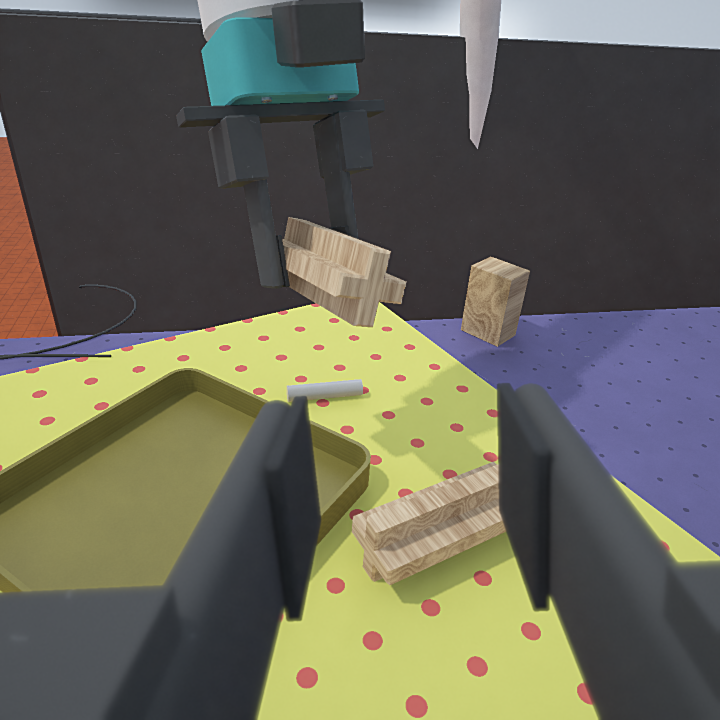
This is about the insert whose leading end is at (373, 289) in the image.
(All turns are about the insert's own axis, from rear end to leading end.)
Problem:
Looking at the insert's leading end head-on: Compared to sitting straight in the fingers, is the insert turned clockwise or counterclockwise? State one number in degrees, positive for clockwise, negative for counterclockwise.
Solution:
16.6
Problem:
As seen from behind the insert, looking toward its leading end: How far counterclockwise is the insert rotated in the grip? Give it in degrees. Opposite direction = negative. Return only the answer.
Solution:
16.6
